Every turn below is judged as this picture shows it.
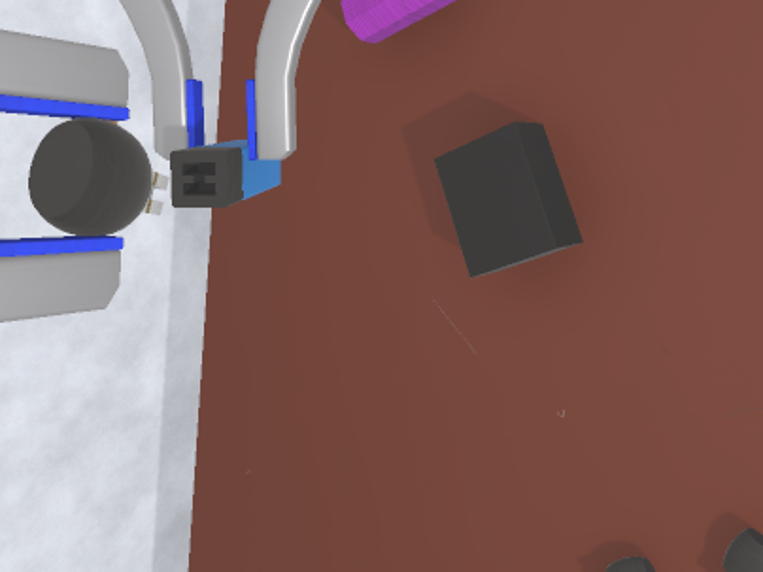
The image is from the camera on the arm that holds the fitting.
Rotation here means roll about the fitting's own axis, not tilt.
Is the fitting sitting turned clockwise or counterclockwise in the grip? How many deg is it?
8.8° clockwise

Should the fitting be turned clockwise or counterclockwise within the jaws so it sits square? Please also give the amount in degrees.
8.8° counterclockwise
